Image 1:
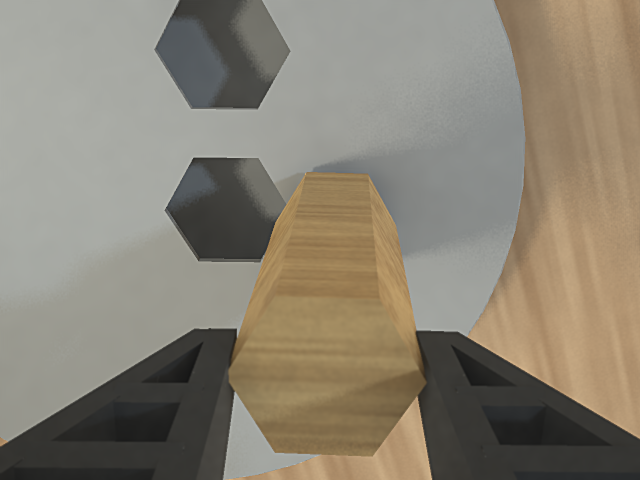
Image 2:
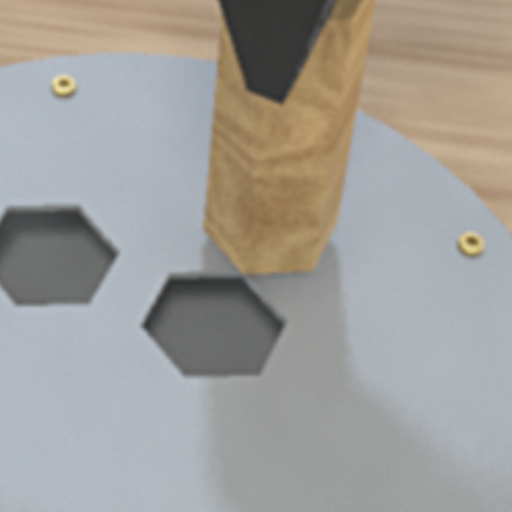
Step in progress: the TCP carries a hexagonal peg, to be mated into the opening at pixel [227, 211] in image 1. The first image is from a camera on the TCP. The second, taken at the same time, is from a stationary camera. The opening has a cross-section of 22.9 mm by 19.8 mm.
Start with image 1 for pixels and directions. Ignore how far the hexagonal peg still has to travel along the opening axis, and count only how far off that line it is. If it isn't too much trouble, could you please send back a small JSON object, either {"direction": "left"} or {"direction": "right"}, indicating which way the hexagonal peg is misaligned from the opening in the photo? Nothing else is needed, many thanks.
{"direction": "right"}
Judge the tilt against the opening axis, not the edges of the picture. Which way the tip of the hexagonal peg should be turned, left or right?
It should be turned to the left.
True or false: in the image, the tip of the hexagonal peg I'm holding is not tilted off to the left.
True
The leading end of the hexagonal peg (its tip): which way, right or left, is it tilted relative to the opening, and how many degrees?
Right, 2.4°
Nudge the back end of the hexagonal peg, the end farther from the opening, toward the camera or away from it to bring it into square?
Away from it
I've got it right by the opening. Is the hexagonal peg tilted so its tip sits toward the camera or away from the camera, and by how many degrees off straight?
Tip away from the camera, 2.3°
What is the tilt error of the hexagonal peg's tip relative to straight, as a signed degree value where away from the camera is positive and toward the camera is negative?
+2.3°
